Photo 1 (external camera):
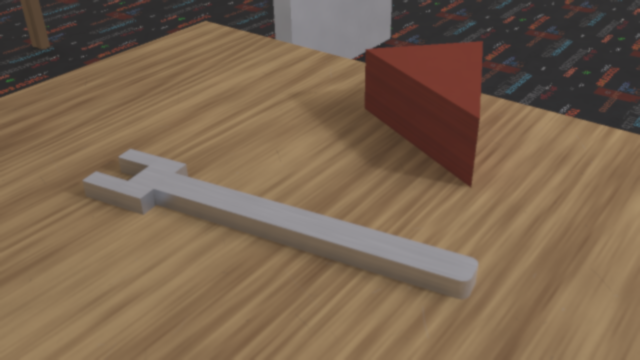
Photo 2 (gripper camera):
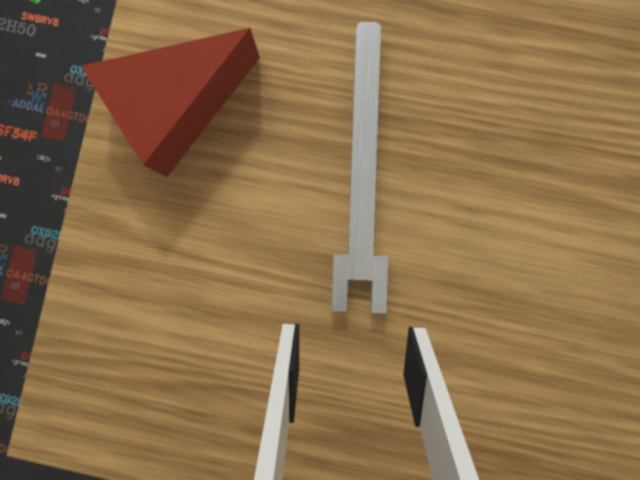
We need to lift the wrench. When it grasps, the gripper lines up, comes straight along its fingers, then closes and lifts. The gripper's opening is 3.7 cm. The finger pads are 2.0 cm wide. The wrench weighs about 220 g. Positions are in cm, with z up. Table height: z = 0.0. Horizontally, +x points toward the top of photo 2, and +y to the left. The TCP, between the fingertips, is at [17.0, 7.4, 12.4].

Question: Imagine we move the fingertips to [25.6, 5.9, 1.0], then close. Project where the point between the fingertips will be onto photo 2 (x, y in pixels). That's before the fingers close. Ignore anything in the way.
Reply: [365, 171]

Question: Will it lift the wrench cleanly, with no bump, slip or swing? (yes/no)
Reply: yes

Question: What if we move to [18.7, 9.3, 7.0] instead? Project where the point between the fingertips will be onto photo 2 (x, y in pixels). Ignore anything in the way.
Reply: [304, 291]

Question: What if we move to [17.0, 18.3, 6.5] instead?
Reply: [121, 323]
